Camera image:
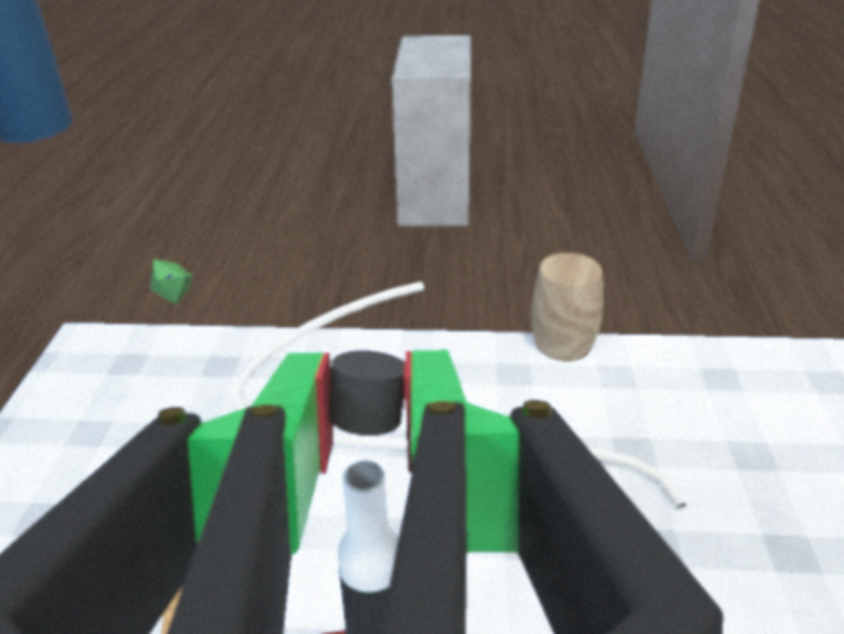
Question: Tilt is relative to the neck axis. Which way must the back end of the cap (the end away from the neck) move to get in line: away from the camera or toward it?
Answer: Toward it
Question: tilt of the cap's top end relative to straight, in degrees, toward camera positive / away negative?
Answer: -16°
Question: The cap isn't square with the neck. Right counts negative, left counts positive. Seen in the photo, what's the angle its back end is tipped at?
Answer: -9°
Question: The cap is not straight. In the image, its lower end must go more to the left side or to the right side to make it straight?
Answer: right
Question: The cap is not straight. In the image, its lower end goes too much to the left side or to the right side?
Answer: left
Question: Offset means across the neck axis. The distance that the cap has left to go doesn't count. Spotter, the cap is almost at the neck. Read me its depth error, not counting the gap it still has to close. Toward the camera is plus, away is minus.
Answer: +7.4 mm
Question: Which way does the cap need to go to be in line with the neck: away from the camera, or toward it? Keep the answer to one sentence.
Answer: It needs to go away from the camera.
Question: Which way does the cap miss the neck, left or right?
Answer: right
